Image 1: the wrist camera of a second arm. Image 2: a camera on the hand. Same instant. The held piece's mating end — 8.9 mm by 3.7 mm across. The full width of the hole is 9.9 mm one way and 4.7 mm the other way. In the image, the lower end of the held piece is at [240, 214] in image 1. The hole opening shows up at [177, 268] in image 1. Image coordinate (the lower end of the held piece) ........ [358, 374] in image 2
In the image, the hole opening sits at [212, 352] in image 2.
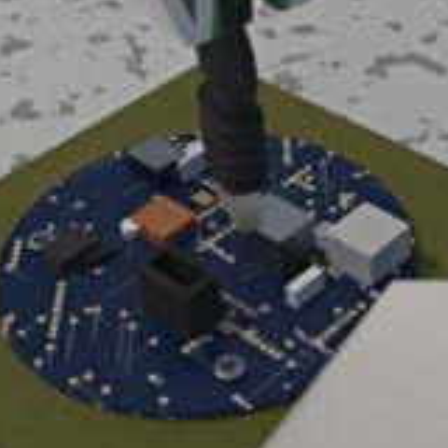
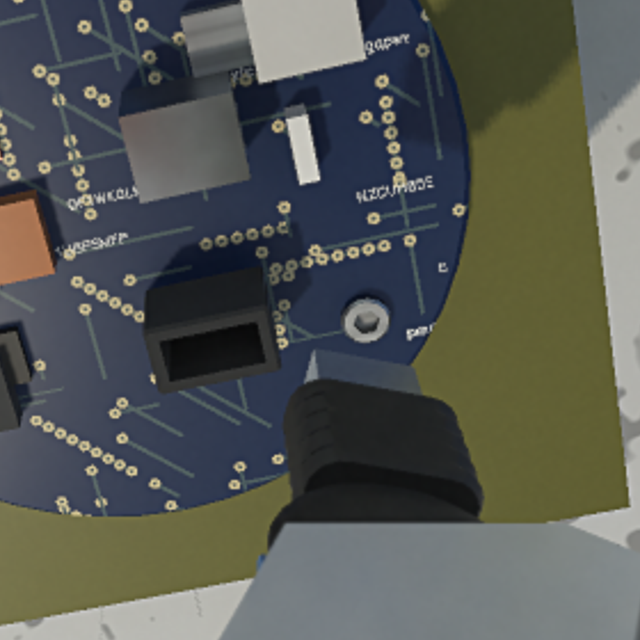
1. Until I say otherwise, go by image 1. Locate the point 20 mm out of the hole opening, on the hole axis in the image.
[163, 171]
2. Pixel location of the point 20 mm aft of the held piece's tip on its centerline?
[229, 103]
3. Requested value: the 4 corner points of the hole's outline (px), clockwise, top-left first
[146, 263], [167, 248], [208, 274], [187, 289]
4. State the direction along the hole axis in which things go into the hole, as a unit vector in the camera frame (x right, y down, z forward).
[0.05, 0.81, 0.58]
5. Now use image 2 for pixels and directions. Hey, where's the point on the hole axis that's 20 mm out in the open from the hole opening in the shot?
[218, 458]
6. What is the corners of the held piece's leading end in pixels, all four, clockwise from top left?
[315, 348], [410, 366], [400, 400], [305, 383]
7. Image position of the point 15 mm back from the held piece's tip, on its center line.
[380, 467]
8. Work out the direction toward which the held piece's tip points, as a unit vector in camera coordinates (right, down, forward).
[0.02, -0.41, 0.91]
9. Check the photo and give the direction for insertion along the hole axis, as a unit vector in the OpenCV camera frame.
[0.01, -0.41, 0.91]
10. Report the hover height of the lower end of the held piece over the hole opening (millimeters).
16.3
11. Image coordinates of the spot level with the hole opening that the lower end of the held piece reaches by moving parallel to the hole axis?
[337, 296]
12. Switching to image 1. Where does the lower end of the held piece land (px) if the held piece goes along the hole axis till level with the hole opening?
[248, 293]
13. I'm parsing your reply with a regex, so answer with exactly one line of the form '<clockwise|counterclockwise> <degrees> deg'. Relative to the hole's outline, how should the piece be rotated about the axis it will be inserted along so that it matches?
counterclockwise 24 deg
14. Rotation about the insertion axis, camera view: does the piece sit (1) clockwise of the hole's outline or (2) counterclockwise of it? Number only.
1
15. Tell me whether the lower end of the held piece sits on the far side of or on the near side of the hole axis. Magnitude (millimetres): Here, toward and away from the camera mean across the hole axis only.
8.1 mm to the near side
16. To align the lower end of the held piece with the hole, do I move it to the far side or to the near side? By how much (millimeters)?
8.1 mm to the far side
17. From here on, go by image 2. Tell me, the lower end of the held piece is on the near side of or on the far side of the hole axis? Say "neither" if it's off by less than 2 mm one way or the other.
Near side
